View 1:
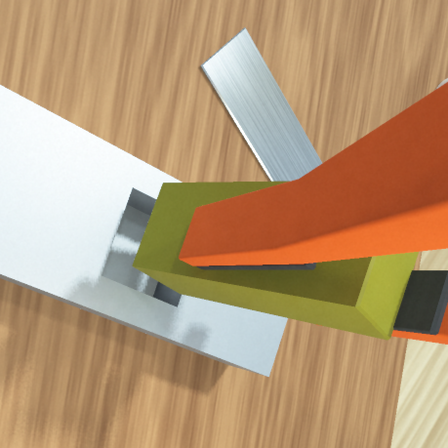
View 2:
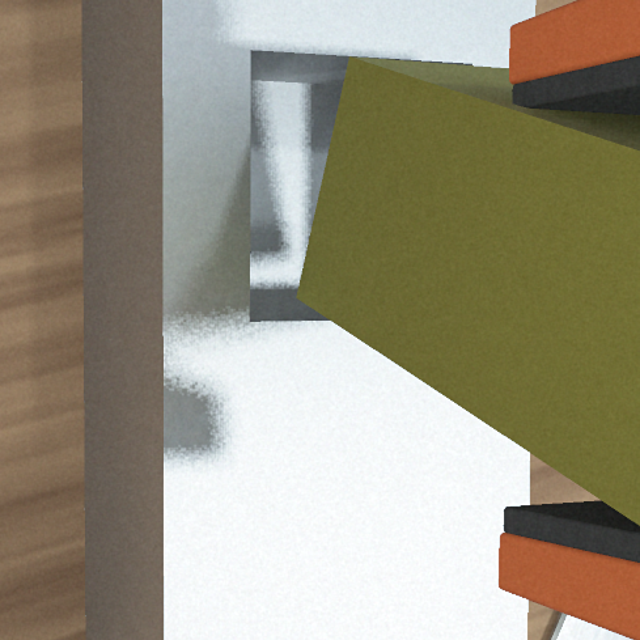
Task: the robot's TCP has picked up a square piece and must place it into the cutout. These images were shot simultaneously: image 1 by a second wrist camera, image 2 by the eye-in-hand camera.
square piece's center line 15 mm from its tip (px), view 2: [526, 230]
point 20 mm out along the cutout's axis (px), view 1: [199, 245]

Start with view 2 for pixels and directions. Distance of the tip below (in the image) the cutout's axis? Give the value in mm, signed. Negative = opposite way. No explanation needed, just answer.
0.3

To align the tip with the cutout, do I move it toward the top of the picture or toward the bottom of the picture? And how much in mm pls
0.3 mm up
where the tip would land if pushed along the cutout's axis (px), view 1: [157, 242]
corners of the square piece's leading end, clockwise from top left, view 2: [349, 60], [547, 75], [486, 293], [298, 291]

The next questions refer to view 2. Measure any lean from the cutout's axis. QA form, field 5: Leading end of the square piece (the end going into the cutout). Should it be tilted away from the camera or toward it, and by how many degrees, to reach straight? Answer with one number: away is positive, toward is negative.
-4°

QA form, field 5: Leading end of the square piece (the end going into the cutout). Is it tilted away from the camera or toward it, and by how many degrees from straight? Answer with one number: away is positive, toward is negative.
4°
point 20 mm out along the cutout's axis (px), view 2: [506, 168]
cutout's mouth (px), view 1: [155, 248]

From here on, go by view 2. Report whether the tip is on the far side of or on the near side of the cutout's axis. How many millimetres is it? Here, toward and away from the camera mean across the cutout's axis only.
1.9 mm to the far side

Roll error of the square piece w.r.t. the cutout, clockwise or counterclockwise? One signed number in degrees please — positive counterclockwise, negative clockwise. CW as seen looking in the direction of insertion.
-1

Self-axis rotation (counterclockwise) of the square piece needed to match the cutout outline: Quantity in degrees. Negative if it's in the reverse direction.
1
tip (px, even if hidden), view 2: [422, 184]
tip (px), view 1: [170, 241]

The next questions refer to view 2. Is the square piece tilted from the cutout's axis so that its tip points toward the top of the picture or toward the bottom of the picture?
up
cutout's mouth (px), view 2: [364, 189]
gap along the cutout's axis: 6.4 mm
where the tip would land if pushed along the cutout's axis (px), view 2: [380, 190]
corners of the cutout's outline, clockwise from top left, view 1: [132, 187], [205, 224], [177, 307], [101, 275]
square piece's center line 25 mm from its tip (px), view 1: [258, 251]

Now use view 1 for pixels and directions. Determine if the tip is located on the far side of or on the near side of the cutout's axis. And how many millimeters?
0.9 mm to the far side

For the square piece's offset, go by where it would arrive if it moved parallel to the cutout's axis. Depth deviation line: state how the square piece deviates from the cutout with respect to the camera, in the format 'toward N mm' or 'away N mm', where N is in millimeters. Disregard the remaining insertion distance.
away 0.9 mm

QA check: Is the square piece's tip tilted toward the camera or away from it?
The tip is tilted 18° toward the camera.
